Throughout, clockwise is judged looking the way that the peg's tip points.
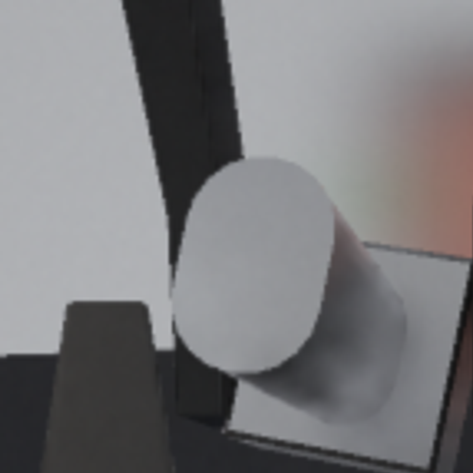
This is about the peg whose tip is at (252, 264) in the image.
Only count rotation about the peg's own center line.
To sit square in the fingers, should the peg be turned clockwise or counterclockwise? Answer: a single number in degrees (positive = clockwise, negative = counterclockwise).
11
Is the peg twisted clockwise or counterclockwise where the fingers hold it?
counterclockwise
